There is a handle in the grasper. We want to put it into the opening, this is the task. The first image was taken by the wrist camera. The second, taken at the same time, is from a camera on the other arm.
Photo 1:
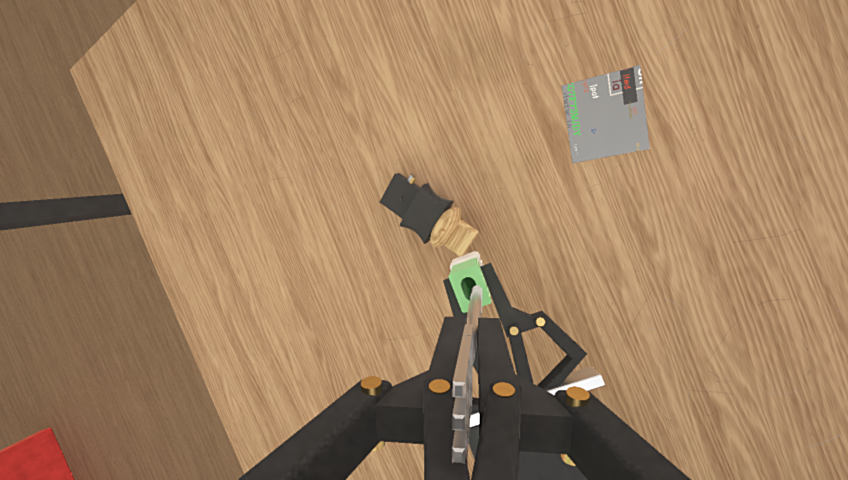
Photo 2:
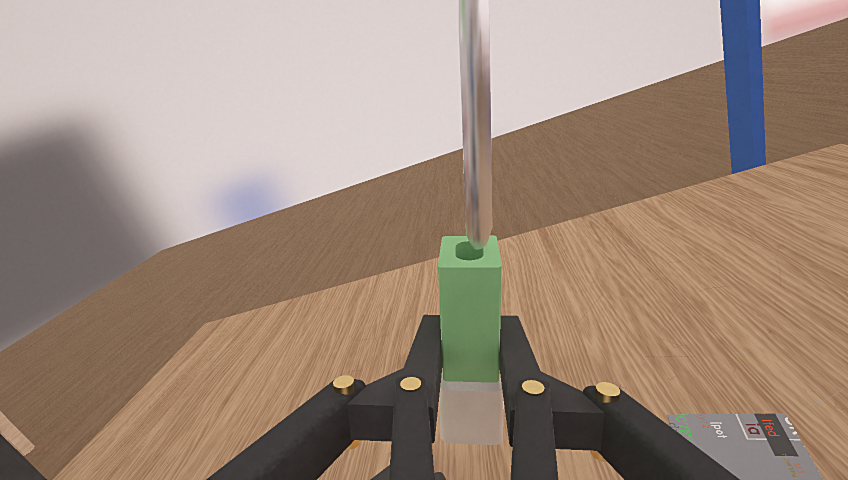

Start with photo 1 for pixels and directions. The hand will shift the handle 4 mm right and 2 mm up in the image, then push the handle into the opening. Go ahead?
Not yet. That move goes the wrong way. Twist the handle 21 deg counterclockwise, as seen from its rear end. Shift the handle 4 mm left and 2 mm up in the image. Then slide it straight in.
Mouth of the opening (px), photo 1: (470, 289)
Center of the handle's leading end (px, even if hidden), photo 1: (477, 294)
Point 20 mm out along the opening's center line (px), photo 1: (469, 297)
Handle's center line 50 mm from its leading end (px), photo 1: (474, 316)
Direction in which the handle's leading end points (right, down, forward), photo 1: [0.15, -0.03, 0.99]
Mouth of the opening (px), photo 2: (469, 250)
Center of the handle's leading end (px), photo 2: (479, 245)
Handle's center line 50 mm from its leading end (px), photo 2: (474, 31)
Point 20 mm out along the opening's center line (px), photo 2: (468, 177)
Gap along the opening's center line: 3 mm
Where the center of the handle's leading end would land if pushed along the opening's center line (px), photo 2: (479, 255)
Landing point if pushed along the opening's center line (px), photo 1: (477, 293)

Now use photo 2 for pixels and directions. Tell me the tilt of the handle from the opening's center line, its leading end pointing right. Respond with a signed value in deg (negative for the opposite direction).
1
